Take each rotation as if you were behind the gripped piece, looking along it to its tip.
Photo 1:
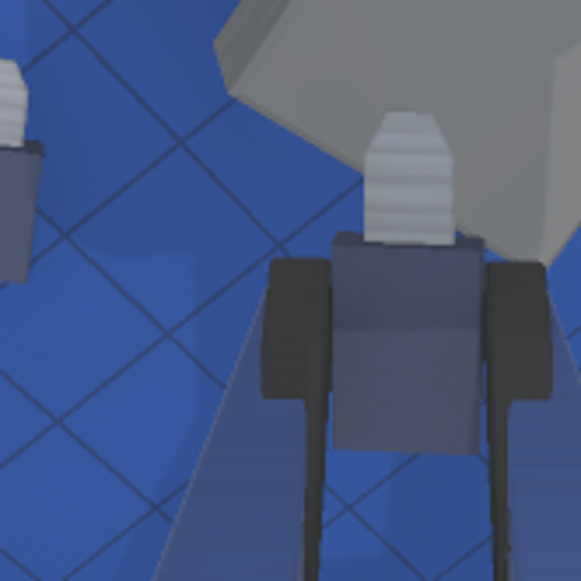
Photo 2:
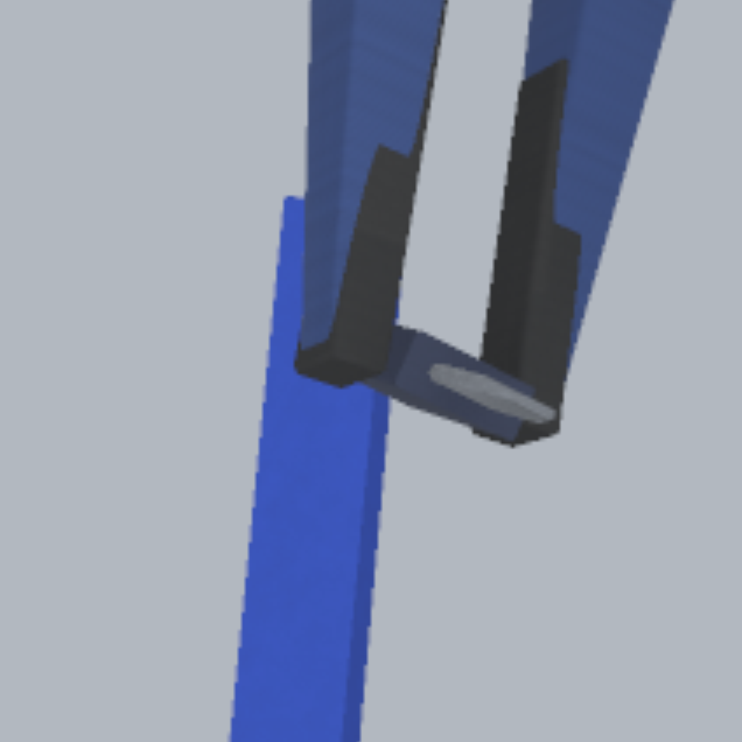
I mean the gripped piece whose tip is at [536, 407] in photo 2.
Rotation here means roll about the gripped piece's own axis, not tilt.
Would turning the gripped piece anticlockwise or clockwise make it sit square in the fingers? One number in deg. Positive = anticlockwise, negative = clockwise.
-5
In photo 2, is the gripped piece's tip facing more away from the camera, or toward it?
toward
